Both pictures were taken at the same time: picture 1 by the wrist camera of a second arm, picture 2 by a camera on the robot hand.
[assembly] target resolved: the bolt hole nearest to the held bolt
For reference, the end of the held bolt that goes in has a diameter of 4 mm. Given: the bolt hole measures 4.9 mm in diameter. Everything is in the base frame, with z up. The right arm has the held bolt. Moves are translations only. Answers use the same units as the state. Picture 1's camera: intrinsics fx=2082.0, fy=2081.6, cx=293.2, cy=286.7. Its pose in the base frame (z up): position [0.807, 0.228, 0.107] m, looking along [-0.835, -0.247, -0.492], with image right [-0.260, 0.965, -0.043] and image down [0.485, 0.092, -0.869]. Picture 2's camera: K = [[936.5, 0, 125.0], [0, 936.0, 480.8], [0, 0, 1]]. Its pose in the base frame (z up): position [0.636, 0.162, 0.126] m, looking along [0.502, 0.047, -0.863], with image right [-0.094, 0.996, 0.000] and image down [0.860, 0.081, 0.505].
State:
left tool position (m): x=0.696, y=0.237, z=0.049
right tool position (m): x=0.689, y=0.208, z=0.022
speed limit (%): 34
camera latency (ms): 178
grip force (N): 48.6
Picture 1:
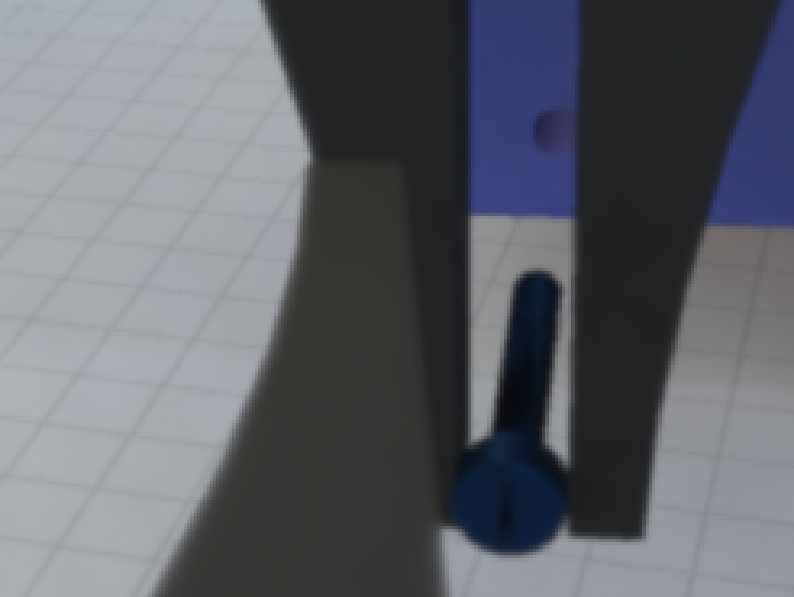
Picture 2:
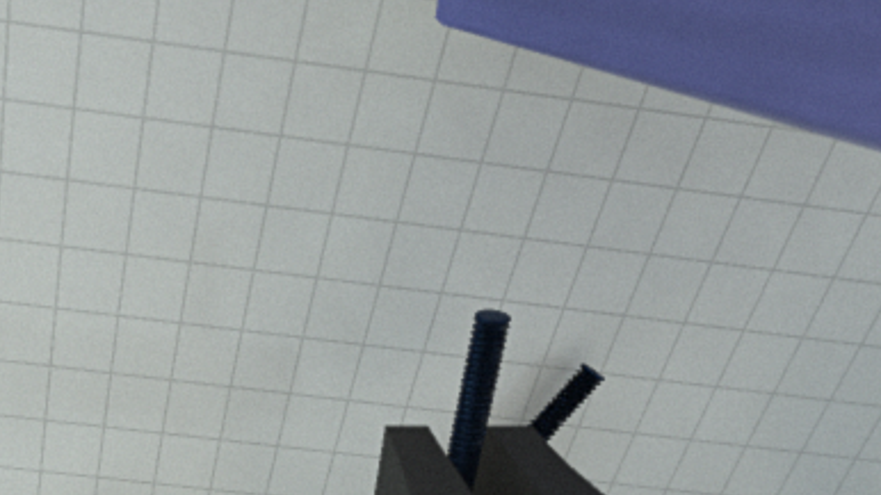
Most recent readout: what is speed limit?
34%

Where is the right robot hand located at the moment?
x=0.689, y=0.208, z=0.022

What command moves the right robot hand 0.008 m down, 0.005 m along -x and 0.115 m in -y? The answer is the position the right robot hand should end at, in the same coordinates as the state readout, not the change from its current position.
x=0.684, y=0.093, z=0.014
